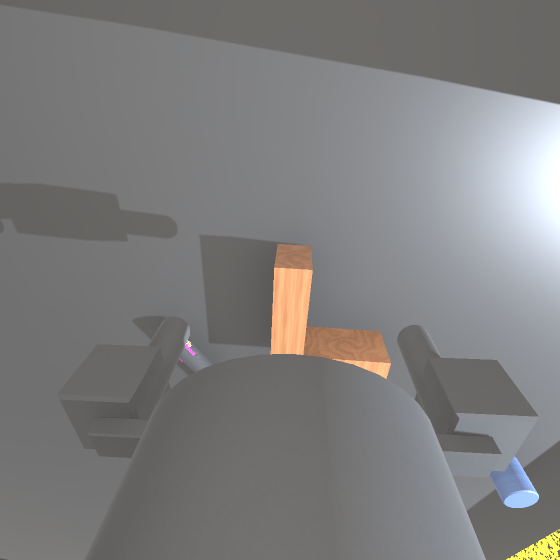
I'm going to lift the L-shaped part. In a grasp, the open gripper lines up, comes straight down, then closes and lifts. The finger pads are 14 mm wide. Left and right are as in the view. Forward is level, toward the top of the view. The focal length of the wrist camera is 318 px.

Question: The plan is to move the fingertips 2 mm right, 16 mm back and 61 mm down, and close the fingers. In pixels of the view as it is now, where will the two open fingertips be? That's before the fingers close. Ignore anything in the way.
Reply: (226, 286) and (369, 290)

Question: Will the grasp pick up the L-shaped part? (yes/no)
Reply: yes
